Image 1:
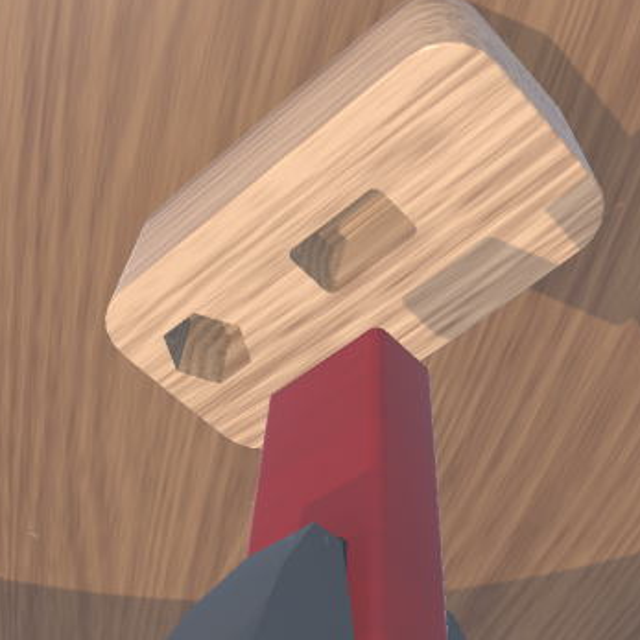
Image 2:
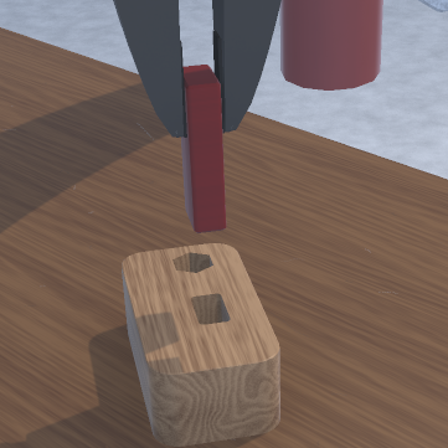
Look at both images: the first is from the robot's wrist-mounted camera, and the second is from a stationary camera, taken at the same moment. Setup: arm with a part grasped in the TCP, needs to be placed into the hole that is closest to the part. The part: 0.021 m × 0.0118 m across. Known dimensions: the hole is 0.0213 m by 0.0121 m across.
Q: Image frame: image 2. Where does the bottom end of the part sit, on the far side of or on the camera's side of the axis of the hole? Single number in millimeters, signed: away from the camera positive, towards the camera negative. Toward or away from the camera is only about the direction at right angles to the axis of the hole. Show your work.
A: Image 2: tip at x=205, y=220, hole at x=210, y=308
Image 1: tip at x=348, y=383, hole at x=352, y=242
Let g be the gap along the axis, d the offset away from image 2's camera, and s the offset to the right in image 2
s ≈ 0.0 mm
In image 2 it looks 32.3 mm out along the axis: 0.85 g + 0.52 d = 32.3
In image 1 it looks 0.1 mm across the axis (right is positive): -0.83 d - 0.56 s = 0.1
Solving: g = 38.1 mm, d = -0.1 mm
Answer: -0.1
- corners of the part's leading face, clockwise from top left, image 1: x=275, y=395, x=377, y=327, x=424, y=369, x=322, y=433
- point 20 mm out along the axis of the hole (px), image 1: x=350, y=309
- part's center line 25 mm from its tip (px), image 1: x=342, y=518
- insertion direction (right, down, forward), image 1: [0.02, -0.39, 0.92]
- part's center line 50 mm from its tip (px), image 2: x=198, y=87
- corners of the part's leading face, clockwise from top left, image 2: x=187, y=210, x=214, y=207, x=224, y=230, x=197, y=233
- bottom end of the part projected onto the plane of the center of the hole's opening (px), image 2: x=210, y=309
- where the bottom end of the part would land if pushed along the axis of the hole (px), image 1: x=353, y=242
